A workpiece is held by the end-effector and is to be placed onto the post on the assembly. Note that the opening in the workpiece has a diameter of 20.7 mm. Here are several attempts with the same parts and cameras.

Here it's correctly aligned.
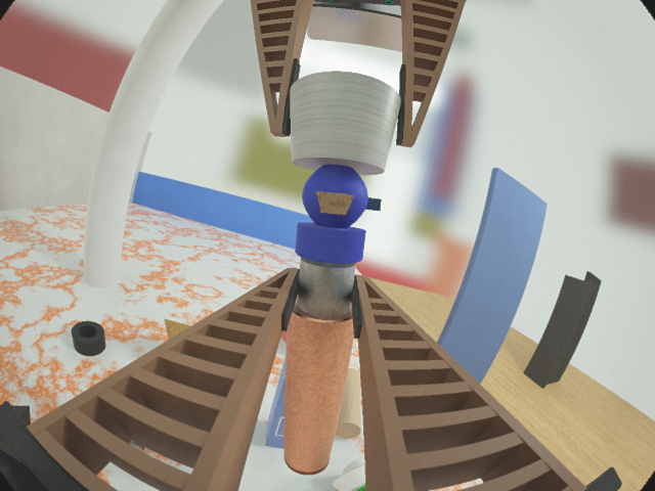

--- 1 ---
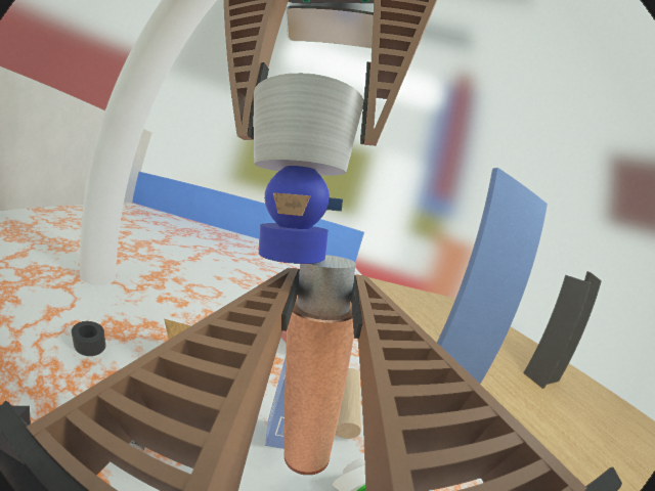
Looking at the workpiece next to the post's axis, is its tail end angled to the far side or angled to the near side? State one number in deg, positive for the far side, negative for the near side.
0.0
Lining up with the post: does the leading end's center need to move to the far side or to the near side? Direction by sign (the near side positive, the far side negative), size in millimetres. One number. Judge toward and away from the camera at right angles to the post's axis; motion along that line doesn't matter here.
+1.2
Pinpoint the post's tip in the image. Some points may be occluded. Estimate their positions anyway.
[328, 260]
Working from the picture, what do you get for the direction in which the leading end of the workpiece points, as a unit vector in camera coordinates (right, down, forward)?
[-0.10, 0.98, 0.16]
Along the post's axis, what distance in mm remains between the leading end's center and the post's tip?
0.4 mm

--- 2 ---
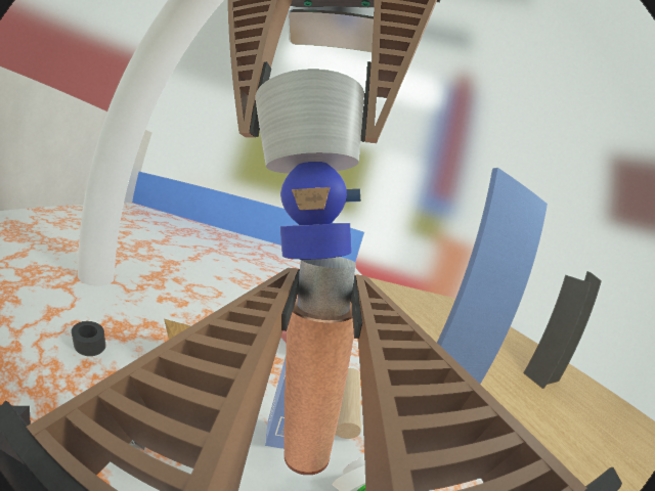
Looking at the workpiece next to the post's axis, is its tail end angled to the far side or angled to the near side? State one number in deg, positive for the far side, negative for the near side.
+3.3
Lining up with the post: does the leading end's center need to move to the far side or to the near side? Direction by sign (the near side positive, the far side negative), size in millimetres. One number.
-1.6
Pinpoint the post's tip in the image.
[328, 260]
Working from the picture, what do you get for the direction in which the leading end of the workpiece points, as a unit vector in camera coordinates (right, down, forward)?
[0.05, 0.99, 0.10]
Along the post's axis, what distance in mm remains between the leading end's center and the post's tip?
2.3 mm

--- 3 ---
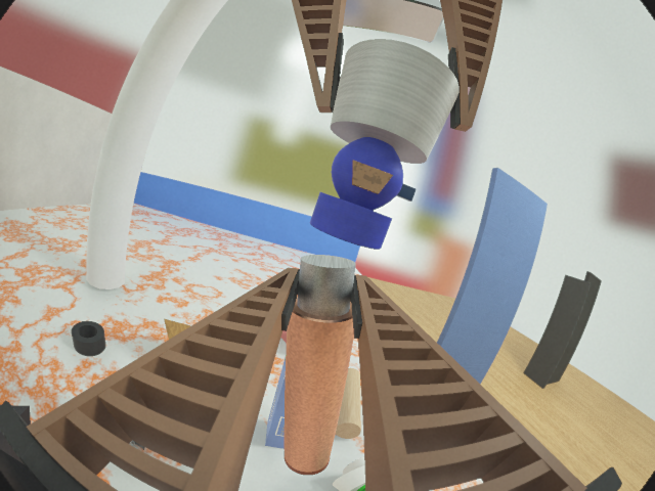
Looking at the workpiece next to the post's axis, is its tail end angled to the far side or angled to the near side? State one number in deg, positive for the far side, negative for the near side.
-1.8
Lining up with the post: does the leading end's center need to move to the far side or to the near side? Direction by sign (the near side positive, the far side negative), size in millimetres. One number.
-8.0
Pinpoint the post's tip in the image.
[328, 260]
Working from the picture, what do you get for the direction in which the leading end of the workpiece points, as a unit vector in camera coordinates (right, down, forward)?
[-0.33, 0.92, 0.19]
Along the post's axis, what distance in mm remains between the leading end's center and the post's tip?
10.8 mm

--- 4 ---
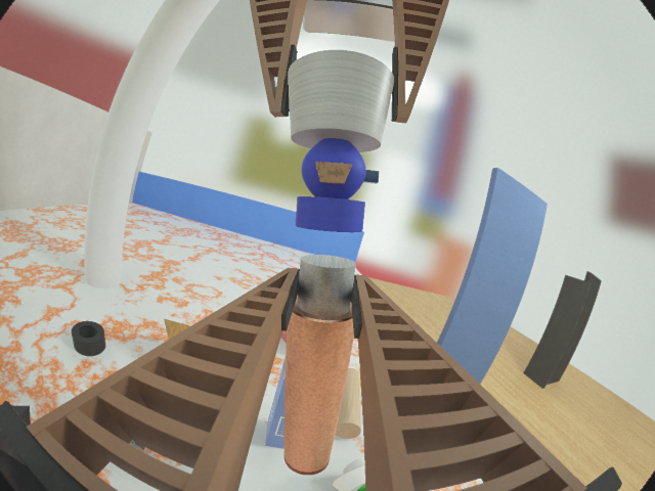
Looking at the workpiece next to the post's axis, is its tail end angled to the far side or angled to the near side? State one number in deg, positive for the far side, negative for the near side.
+0.2
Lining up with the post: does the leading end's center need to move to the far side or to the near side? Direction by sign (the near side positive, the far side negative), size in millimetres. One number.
+1.8
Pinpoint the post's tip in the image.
[328, 260]
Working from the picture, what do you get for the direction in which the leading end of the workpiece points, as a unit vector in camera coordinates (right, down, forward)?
[-0.08, 0.98, 0.15]
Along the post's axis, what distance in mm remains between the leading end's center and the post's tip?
11.7 mm

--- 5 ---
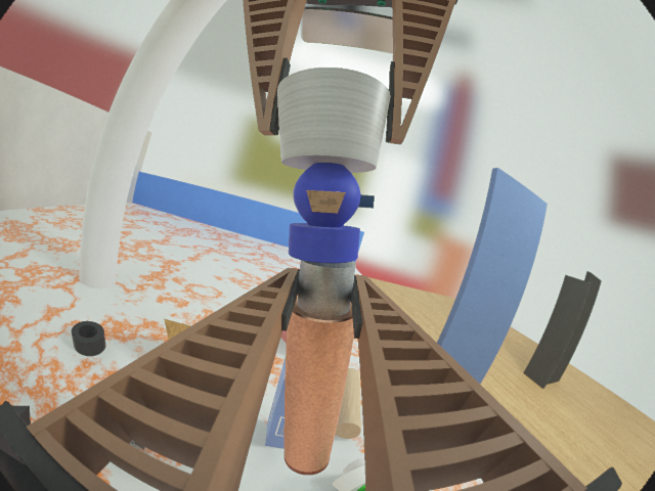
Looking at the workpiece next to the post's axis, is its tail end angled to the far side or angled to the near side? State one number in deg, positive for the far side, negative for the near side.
+0.4
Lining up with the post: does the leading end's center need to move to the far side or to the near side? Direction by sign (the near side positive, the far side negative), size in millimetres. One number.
-1.9
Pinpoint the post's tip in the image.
[328, 260]
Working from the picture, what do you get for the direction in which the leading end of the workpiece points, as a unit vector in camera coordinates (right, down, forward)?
[-0.06, 0.99, 0.15]
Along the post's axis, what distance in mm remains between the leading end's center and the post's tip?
2.1 mm

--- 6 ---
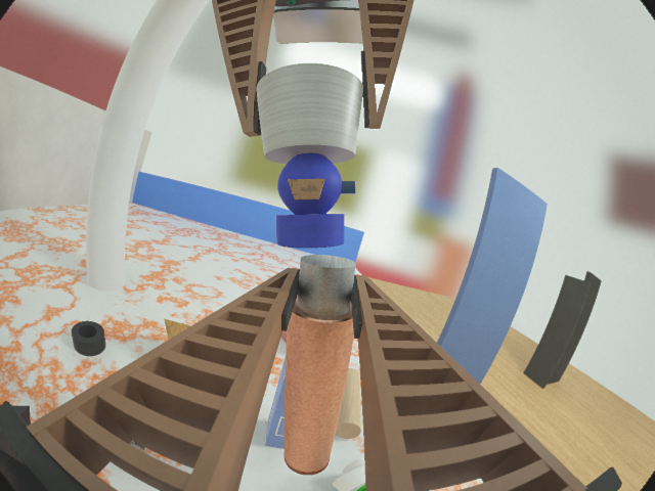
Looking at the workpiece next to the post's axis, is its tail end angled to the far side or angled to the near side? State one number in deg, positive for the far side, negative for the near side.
+1.4
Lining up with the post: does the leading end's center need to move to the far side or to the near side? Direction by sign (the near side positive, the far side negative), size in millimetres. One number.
+1.4
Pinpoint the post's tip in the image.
[328, 260]
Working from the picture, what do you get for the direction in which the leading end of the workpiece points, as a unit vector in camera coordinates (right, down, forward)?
[0.01, 0.99, 0.14]
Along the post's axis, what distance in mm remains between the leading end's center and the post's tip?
5.5 mm

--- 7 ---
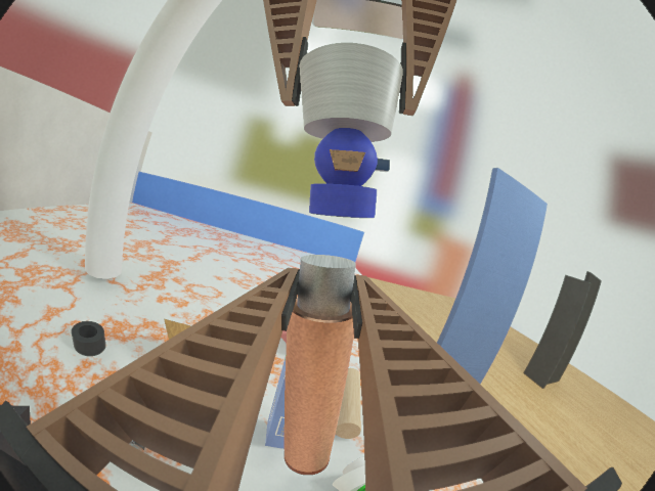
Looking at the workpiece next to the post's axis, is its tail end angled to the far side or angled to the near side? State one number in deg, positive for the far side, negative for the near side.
-1.1
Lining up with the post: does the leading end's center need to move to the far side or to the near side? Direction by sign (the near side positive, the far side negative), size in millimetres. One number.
+4.4
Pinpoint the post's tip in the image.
[328, 260]
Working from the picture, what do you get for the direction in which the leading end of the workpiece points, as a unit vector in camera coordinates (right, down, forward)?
[-0.07, 0.98, 0.18]
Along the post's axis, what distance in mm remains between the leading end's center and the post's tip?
16.9 mm
